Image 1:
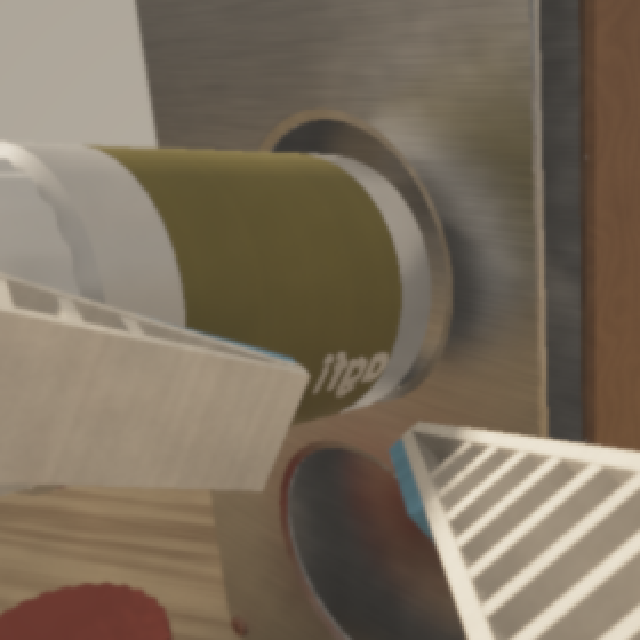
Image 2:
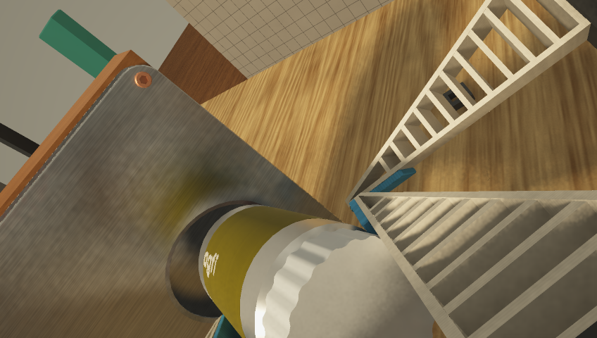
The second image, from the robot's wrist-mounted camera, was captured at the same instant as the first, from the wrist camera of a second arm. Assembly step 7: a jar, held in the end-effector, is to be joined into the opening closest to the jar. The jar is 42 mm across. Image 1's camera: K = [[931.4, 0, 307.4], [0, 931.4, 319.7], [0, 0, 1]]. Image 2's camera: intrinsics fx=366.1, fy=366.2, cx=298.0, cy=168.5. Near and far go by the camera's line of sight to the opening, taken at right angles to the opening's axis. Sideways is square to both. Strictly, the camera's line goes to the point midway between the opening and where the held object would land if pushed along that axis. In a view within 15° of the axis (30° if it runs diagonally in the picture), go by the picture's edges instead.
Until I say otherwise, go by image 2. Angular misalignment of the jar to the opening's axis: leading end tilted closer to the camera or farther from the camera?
Farther
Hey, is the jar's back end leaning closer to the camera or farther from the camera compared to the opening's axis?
Closer
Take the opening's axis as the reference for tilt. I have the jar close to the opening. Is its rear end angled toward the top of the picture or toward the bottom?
Top
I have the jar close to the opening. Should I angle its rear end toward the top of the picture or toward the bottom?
Bottom
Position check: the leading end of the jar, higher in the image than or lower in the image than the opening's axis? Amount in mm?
Higher, 6.7 mm
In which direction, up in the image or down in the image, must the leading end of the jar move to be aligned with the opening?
Down
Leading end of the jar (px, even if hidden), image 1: (333, 283)
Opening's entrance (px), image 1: (336, 260)
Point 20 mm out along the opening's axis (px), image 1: (247, 291)
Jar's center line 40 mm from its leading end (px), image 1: (140, 305)
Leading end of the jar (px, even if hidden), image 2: (250, 257)
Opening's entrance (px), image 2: (232, 262)
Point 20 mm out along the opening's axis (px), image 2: (253, 285)
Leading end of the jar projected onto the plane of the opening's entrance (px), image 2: (243, 250)
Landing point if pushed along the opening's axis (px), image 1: (363, 272)
